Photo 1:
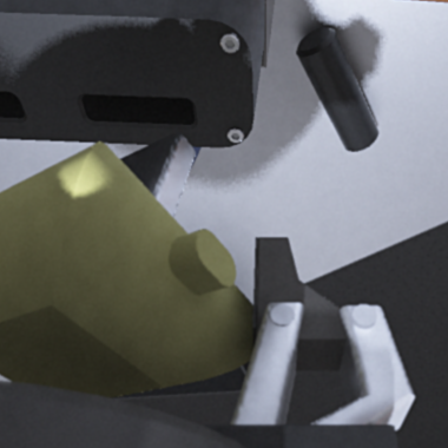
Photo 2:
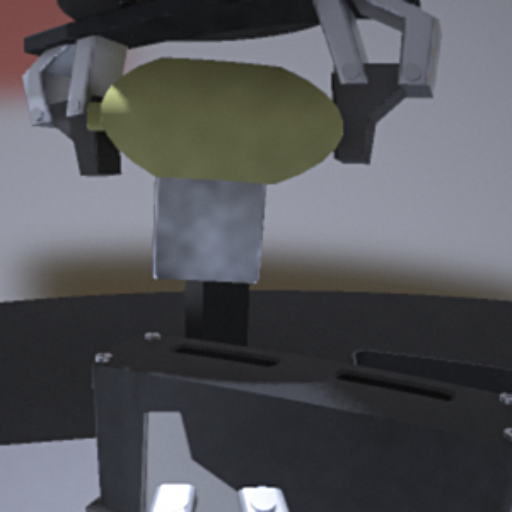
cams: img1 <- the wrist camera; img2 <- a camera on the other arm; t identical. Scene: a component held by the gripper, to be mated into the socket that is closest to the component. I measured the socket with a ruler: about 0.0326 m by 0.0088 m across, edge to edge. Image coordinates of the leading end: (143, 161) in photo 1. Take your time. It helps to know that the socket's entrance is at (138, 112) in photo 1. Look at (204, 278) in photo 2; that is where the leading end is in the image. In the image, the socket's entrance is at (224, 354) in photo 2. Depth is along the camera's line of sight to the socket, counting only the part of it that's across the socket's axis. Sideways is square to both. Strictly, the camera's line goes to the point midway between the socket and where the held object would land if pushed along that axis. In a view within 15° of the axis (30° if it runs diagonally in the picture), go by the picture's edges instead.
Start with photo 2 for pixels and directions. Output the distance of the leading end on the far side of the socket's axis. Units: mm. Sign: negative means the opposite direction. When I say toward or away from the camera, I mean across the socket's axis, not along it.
2.4
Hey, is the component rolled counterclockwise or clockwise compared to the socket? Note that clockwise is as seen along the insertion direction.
Counterclockwise
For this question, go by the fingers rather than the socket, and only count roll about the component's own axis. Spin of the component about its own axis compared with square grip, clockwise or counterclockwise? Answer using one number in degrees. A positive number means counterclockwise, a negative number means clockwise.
30
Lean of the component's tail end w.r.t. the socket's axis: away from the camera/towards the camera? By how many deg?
2° towards
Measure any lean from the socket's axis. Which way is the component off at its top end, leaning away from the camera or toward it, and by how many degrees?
Toward the camera, 2°
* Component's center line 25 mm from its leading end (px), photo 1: (114, 227)
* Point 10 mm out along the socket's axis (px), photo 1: (130, 132)
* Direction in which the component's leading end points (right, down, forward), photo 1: [0.11, -0.77, 0.63]
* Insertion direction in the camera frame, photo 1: [0.06, -0.78, 0.62]
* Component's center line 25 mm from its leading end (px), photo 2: (209, 194)
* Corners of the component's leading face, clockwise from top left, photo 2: (154, 274), (252, 278), (256, 283), (154, 278)
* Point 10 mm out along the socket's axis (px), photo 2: (225, 322)
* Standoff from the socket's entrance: 22.6 mm
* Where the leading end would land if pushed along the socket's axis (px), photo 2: (203, 351)
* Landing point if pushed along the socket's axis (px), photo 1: (160, 111)
